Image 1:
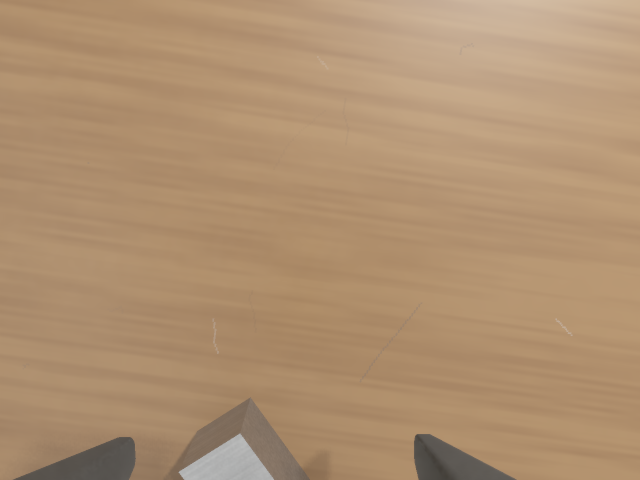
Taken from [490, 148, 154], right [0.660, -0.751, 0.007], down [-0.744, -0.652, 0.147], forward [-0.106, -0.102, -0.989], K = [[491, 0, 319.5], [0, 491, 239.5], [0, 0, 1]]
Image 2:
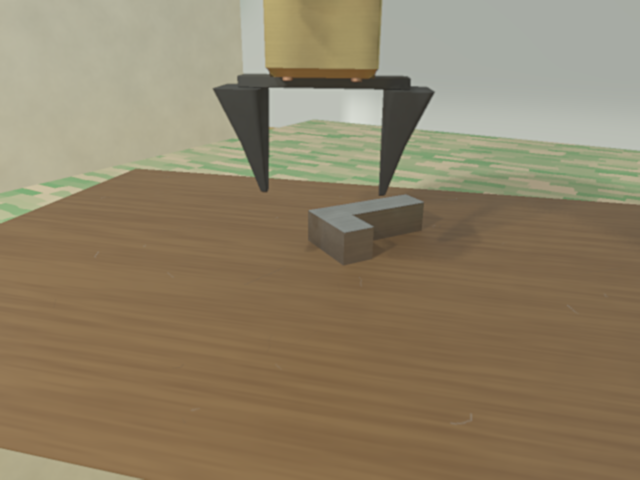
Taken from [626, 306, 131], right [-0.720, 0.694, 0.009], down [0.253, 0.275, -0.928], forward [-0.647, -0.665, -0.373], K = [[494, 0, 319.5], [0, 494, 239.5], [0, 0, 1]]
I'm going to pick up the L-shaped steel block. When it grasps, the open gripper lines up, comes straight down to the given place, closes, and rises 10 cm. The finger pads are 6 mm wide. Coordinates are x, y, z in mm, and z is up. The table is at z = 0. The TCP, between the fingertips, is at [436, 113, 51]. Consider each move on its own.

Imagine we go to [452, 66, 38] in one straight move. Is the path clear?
Yes

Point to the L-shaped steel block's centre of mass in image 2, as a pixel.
[362, 225]

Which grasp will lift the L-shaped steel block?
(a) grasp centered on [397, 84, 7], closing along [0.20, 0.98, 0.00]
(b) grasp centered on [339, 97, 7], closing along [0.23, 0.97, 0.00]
(b)

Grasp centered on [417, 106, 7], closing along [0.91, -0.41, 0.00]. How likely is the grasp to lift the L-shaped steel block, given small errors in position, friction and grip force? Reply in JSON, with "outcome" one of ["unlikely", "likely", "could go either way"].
{"outcome": "likely"}

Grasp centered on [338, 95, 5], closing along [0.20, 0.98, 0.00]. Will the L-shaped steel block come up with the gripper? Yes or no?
Yes

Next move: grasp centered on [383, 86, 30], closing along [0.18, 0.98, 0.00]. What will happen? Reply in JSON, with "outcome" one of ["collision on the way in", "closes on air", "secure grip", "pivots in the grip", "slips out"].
{"outcome": "closes on air"}

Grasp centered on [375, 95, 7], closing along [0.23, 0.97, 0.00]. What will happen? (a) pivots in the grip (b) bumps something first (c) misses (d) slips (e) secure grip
e

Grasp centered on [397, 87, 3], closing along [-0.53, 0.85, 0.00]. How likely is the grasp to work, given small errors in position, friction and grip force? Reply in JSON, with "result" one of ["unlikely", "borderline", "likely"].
{"result": "likely"}

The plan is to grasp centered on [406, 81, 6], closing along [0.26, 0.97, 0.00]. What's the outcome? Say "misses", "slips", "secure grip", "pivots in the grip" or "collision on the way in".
collision on the way in

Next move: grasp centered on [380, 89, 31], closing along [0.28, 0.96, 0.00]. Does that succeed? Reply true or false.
false
